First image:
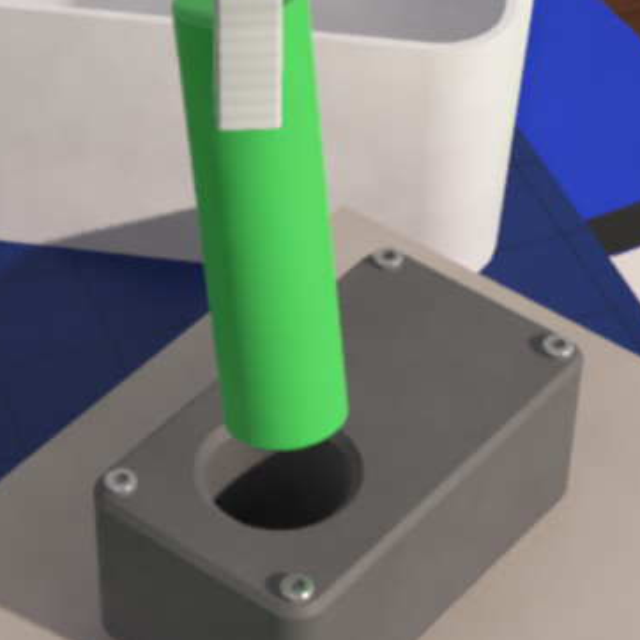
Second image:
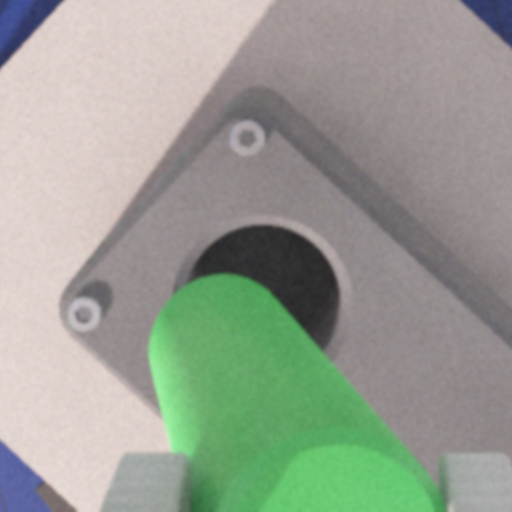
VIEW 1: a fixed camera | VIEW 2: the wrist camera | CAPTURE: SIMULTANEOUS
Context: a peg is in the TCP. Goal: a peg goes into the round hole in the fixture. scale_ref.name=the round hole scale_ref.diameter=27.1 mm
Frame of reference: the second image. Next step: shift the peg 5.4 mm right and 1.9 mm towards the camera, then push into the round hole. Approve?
No. Swing the peg's rear end 10.2° left and 7.6° away from the camera, pivoting on its tip. Then make that move, and push it straight in.
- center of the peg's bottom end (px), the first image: (286, 419)
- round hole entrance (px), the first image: (278, 469)
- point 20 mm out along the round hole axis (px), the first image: (279, 390)
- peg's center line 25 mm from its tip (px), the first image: (272, 298)
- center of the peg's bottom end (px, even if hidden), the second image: (220, 344)
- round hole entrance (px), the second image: (262, 305)
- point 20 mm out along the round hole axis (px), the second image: (256, 343)
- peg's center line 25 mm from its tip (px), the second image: (242, 387)
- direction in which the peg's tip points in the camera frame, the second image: [-0.20, 0.08, 0.98]
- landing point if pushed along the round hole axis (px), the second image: (229, 310)
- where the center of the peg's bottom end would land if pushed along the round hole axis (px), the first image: (285, 491)
